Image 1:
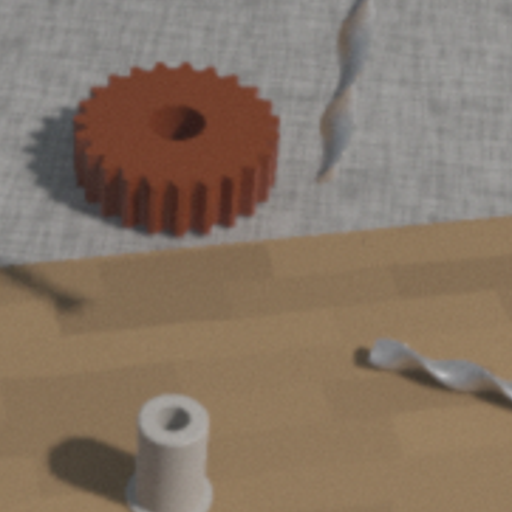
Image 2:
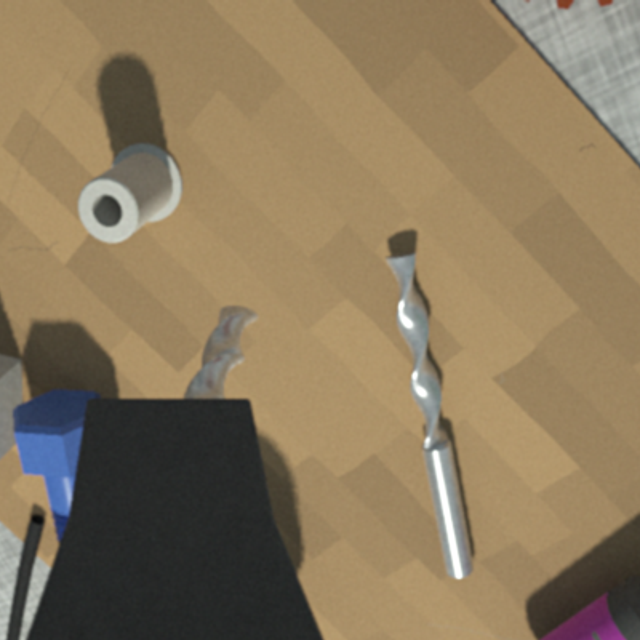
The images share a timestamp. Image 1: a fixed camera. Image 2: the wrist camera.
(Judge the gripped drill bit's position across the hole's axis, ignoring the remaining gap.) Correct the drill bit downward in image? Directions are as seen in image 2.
No
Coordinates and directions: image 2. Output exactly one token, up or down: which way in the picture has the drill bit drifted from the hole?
down
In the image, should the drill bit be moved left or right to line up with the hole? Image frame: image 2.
Left
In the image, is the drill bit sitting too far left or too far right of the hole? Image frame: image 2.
Right
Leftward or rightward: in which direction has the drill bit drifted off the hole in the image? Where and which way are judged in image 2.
Rightward
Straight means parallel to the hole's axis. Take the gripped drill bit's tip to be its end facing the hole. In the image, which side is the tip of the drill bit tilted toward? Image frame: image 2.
Left
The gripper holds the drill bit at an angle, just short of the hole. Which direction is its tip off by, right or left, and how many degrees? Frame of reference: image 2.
Left, 8.6 degrees
